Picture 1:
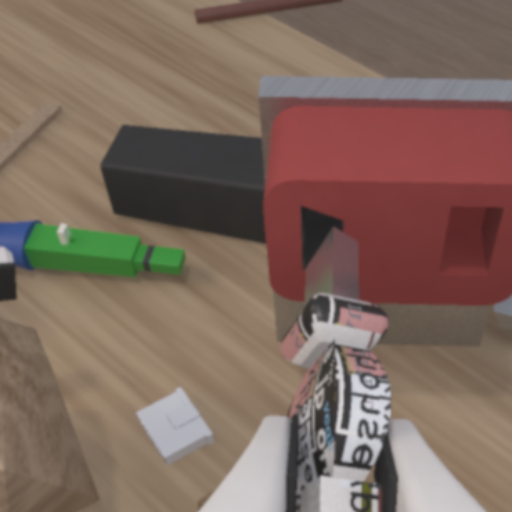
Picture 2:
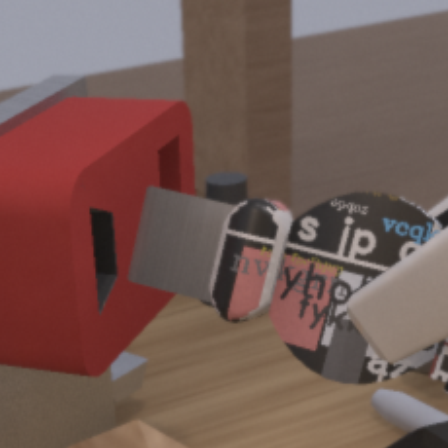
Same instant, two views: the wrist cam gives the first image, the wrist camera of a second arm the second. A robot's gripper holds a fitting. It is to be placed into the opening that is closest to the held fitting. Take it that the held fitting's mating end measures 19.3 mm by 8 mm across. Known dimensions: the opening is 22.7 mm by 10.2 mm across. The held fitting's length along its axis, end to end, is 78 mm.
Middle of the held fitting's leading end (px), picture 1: [334, 250]
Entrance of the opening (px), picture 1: [322, 239]
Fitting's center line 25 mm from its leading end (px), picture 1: [332, 340]
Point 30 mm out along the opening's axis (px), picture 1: [318, 331]
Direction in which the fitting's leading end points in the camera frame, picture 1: [0.02, -0.90, 0.43]
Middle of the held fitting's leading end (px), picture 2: [142, 233]
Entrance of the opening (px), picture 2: [105, 253]
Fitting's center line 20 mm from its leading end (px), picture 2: [235, 256]
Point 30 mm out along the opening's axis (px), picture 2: [244, 265]
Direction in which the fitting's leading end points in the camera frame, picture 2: [-0.92, -0.28, 0.27]
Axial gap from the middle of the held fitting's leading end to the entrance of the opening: 7.3 mm
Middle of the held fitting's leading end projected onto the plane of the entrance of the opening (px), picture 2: [110, 230]
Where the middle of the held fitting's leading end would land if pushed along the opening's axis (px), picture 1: [334, 229]

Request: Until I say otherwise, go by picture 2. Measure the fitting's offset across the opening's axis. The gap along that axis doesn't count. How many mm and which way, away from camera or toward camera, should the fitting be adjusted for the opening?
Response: 1.5 mm toward the camera.

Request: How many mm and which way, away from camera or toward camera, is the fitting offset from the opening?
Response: 1.5 mm away from the camera.

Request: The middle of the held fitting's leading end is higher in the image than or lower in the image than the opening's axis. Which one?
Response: Higher

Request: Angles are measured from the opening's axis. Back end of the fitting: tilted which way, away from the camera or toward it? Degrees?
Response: Away from the camera, 4°

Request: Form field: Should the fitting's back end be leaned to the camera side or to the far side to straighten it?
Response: The back end should be leaned 4° to the camera side.

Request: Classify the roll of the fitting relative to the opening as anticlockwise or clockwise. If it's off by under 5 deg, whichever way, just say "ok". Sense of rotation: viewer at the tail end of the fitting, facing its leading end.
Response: Clockwise

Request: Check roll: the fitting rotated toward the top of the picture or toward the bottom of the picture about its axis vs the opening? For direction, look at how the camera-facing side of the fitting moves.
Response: Up

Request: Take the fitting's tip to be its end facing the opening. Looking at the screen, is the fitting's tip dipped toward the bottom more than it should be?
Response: No

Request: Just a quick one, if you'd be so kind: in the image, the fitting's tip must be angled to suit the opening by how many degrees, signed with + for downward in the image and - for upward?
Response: +9°
